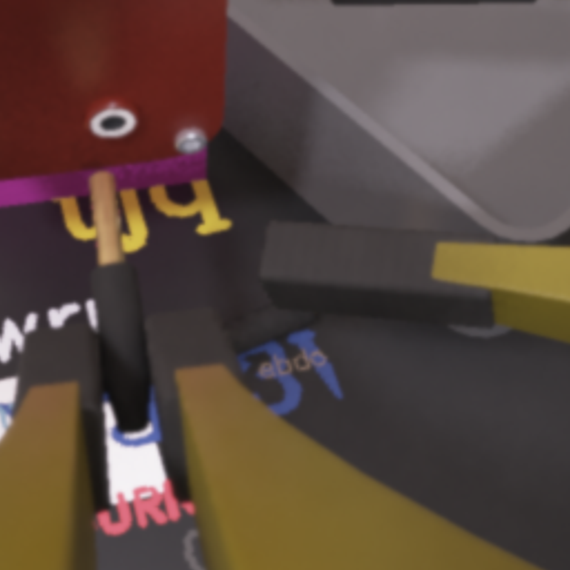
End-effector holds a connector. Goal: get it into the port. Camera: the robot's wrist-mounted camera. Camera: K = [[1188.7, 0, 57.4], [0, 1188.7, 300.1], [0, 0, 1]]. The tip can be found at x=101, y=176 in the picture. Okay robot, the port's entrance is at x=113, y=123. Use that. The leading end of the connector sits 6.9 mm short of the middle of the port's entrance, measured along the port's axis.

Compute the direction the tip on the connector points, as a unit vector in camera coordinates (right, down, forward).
[-0.09, -0.87, 0.48]
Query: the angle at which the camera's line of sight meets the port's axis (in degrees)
53 degrees
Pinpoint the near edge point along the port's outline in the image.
x=112, y=114
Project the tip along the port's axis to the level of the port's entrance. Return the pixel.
x=97, y=141
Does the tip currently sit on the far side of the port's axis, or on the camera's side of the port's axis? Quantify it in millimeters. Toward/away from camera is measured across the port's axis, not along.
Far side, 4 mm
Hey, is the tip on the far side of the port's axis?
Yes
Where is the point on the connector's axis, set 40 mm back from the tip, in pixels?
x=130, y=406
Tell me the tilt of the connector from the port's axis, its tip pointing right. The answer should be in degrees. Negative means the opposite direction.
0
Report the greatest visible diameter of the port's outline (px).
28 px
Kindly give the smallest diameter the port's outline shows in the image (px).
17 px
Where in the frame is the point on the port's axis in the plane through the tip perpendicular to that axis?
x=117, y=158
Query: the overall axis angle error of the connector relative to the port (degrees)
0 degrees
